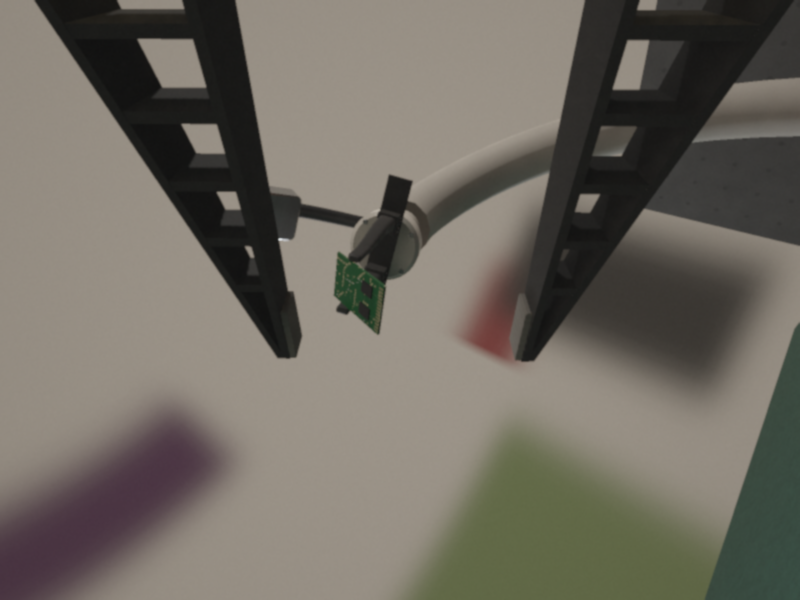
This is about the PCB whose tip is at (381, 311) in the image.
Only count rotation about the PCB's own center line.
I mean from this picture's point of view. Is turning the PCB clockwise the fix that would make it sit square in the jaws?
yes

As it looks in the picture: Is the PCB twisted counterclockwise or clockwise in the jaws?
counterclockwise
